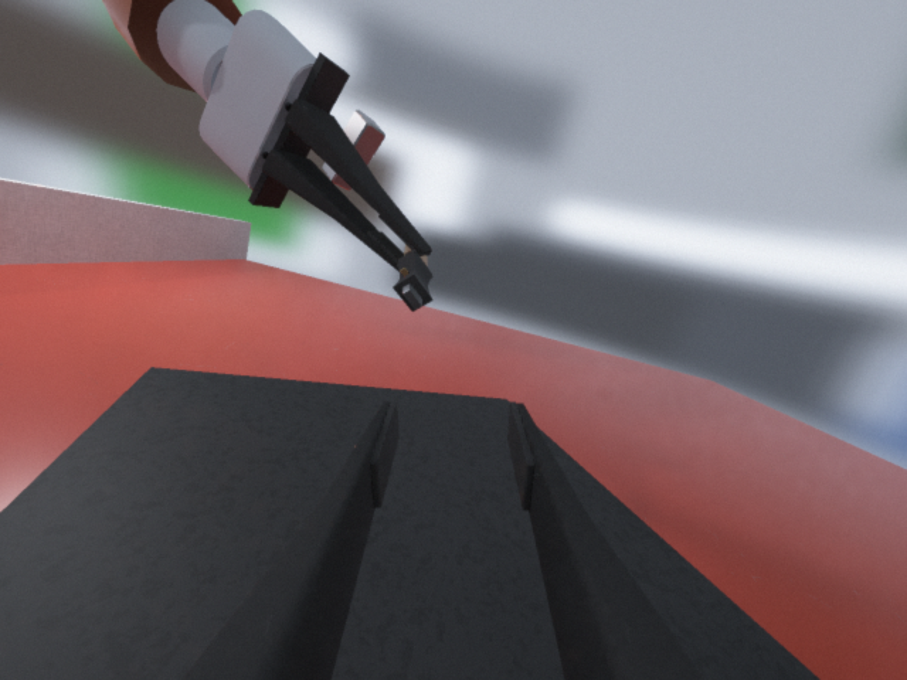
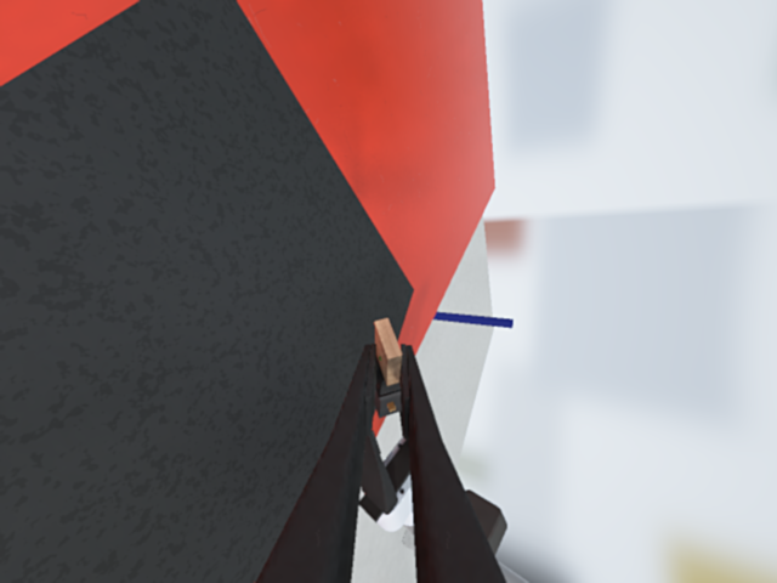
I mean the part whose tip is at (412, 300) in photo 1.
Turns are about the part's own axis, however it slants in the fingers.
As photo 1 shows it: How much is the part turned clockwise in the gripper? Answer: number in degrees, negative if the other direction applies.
19

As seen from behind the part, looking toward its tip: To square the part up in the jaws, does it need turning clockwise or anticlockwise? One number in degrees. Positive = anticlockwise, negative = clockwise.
-19
